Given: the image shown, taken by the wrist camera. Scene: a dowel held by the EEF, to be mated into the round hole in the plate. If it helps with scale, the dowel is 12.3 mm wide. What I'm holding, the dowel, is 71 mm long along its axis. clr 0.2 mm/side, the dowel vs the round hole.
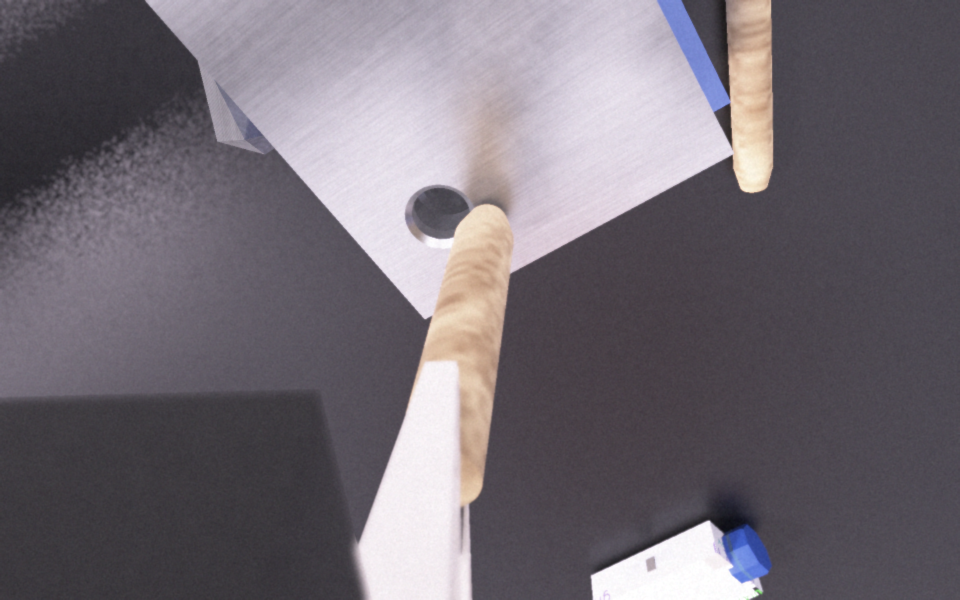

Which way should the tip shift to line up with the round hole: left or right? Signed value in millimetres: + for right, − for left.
-10.2
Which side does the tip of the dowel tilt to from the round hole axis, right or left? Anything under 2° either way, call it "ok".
right
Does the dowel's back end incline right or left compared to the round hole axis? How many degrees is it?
left, 3°
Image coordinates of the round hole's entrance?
[440, 217]
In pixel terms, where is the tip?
[487, 222]
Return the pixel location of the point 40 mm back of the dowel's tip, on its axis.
[464, 336]
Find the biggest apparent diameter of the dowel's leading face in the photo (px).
40 px
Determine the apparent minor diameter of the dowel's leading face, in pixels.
35 px
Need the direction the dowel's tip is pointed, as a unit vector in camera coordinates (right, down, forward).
[0.10, -0.57, 0.81]
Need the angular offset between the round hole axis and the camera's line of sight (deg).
29°
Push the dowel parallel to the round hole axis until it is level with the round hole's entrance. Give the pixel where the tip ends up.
[487, 218]
